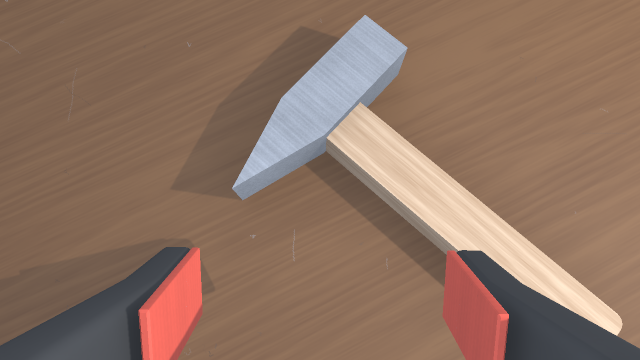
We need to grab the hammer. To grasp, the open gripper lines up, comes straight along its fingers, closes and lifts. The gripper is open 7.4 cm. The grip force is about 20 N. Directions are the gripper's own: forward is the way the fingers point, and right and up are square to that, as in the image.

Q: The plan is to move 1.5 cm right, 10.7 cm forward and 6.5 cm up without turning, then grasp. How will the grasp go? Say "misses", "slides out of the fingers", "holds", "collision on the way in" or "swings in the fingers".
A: holds

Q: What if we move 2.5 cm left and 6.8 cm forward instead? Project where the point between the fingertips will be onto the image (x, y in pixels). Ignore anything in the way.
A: (268, 218)

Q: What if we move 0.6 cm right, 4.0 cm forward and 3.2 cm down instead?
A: (337, 313)

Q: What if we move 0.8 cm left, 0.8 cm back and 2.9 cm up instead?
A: (296, 194)

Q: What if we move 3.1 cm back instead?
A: (322, 338)

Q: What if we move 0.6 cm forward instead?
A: (322, 274)

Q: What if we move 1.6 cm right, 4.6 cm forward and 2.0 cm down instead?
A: (359, 281)
